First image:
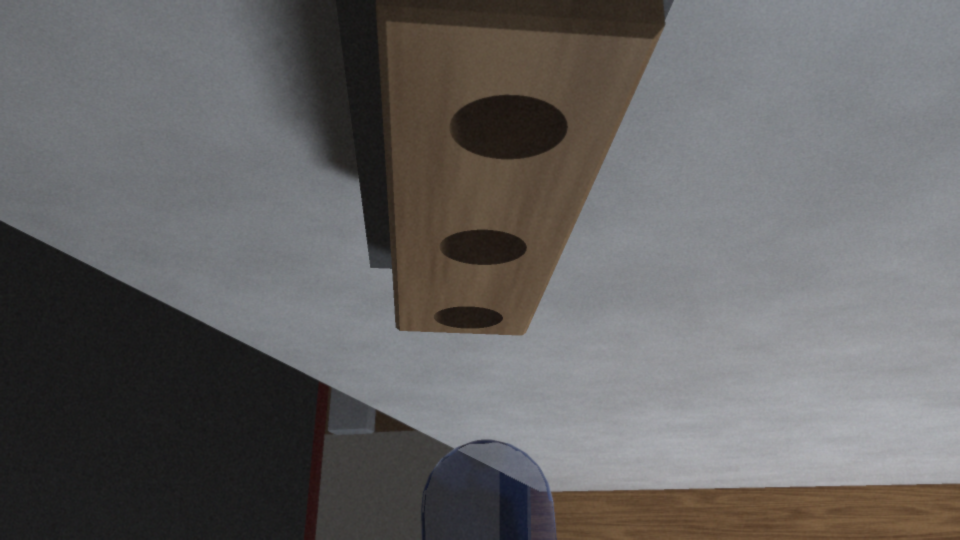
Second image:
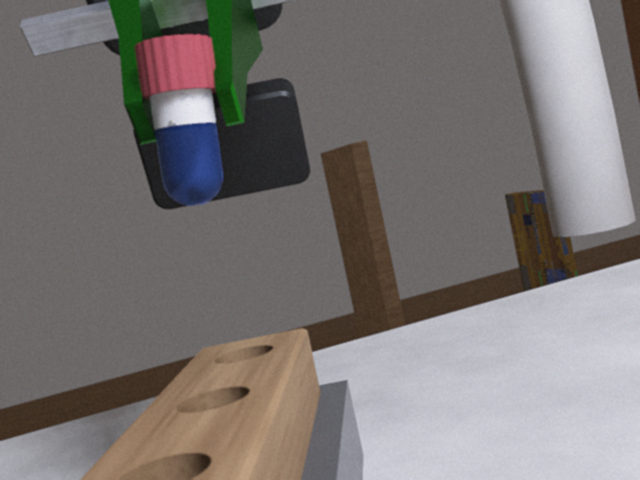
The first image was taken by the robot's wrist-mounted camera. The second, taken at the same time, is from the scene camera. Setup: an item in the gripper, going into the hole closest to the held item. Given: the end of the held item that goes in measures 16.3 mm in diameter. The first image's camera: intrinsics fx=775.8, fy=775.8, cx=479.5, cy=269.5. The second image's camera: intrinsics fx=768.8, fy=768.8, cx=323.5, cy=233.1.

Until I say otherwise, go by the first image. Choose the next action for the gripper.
Tilt the item's tail end 5° left, pivoting on its tip. Shift the item 3.1 mm right and 4.6 mm closer to the camera. Then guide it straight in.
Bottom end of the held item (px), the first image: (482, 441)
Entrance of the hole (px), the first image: (508, 129)
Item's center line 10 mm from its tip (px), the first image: (488, 524)
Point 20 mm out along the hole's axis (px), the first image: (508, 258)
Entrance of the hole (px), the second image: (244, 354)
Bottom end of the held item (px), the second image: (196, 205)
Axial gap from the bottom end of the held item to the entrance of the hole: 43.4 mm
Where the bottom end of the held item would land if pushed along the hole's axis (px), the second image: (231, 360)
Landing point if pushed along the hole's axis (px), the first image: (486, 146)
